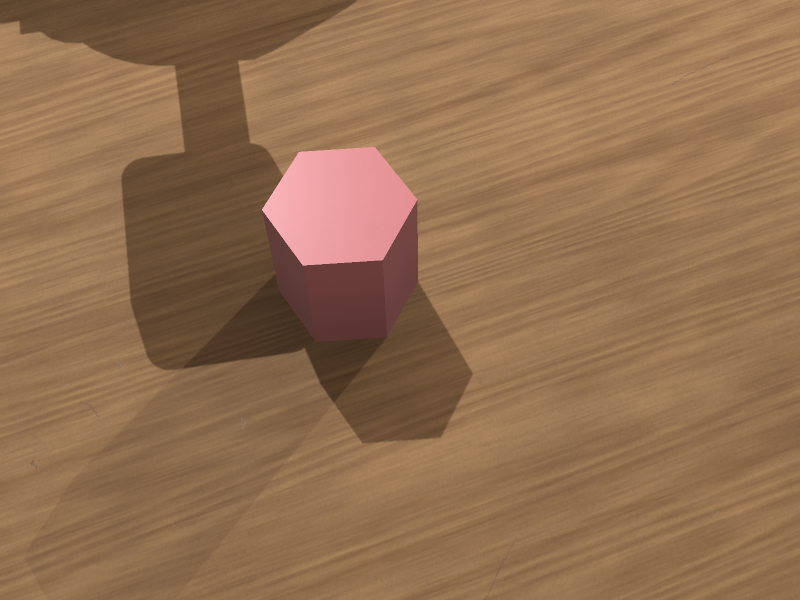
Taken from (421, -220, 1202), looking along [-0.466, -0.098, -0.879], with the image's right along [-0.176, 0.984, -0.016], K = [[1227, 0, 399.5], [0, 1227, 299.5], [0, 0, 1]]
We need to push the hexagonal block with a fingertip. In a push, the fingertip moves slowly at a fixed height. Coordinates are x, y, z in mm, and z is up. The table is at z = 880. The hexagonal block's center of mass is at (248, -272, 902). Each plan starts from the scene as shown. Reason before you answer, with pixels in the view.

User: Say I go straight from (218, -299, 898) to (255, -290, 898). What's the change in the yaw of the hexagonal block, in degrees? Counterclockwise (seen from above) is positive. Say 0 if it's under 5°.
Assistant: Center of mass: (344, 247)
Path: (279, 156) to (281, 267)
Looking along the push, its line passes 19 mm right of the center of mass.
Pushing on the right turns it counterclockwise.
Answer: 35

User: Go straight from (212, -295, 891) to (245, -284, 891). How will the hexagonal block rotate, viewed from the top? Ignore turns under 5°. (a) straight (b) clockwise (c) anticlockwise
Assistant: Center of mass: (344, 247)
Path: (296, 155) to (310, 251)
Looking along the push, its line passes 10 mm right of the center of mass.
Pushing on the right turns it counterclockwise.
Answer: c

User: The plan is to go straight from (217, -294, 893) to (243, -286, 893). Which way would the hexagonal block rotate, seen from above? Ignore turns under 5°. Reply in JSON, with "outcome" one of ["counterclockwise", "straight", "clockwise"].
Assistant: Center of mass: (344, 247)
Path: (295, 167) to (303, 243)
Looking along the push, its line passes 12 mm right of the center of mass.
Pushing on the right turns it counterclockwise.
Answer: {"outcome": "counterclockwise"}

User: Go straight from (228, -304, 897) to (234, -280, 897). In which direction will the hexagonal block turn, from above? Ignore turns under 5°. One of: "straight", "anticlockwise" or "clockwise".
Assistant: Center of mass: (344, 247)
Path: (254, 182) to (330, 213)
Looking along the push, its line passes 11 mm left of the center of mass.
Pushing on the left turns it clockwise.
Answer: clockwise
